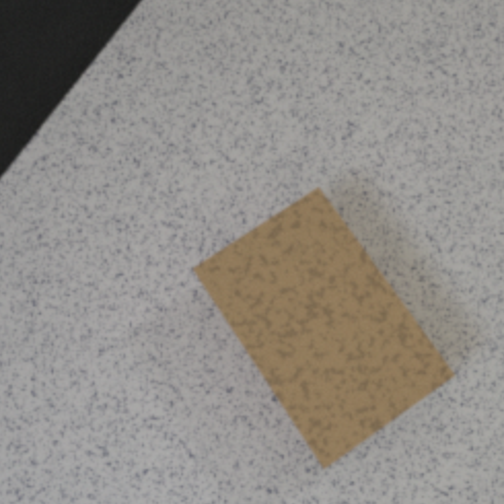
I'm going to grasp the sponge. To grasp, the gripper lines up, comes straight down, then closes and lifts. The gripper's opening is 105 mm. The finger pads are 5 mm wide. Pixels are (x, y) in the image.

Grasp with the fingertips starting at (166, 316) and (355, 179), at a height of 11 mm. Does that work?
Yes
